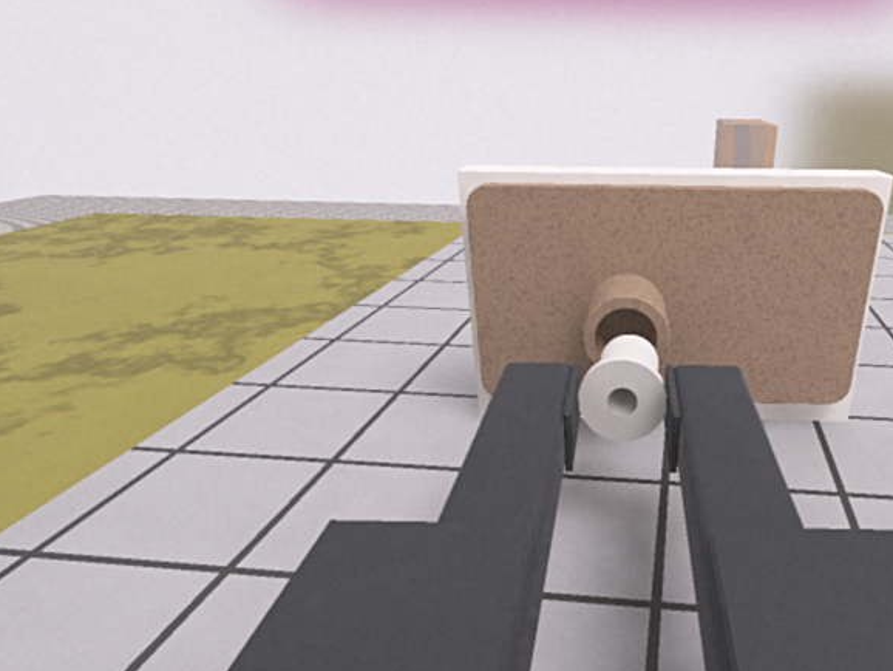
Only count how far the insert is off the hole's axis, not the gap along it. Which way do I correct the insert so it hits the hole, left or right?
left
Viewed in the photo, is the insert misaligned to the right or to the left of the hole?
Right
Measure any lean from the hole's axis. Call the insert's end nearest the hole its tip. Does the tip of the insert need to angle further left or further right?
Further left
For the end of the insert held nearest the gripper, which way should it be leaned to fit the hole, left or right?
right
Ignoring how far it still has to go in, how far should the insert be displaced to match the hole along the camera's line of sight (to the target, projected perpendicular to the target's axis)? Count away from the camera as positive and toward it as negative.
-1.9 mm
